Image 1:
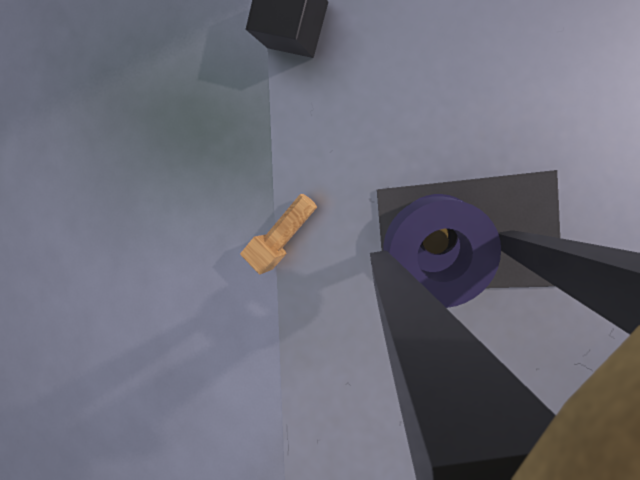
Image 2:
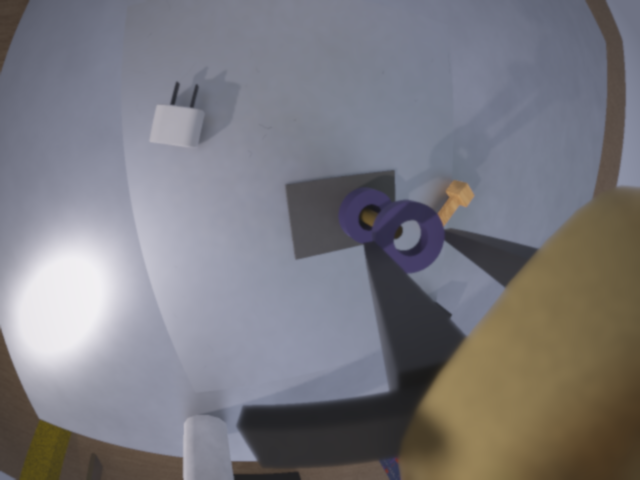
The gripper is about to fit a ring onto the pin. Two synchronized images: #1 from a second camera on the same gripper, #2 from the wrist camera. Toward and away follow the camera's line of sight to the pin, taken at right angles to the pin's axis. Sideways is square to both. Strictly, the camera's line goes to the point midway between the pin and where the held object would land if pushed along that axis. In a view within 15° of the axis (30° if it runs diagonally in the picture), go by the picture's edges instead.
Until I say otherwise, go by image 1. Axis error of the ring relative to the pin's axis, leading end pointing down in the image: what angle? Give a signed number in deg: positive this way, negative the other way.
-7

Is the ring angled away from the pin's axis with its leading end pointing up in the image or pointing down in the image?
Up

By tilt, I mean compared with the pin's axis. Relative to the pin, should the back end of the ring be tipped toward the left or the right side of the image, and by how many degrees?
Toward the left side, 18 degrees

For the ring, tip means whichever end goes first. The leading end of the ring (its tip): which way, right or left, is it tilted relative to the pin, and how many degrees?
Left, 18°
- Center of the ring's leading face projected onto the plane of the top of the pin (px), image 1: [434, 245]
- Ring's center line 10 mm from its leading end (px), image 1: [442, 253]
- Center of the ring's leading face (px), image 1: [434, 247]
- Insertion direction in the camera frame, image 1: [0.32, -0.10, 0.94]
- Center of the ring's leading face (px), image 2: [404, 233]

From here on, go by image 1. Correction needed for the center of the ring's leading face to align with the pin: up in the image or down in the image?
Up

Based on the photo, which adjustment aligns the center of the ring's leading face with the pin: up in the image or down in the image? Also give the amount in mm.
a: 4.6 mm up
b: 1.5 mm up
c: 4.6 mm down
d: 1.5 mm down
b
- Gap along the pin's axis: 8.8 mm
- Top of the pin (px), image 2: [396, 231]
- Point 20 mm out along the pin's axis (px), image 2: [415, 242]
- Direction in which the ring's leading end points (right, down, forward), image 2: [0.00, -0.22, 0.98]
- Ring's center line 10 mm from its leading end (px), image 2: [409, 237]
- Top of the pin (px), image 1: [435, 241]
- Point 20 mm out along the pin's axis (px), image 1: [434, 246]
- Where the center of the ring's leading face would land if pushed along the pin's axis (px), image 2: [396, 229]
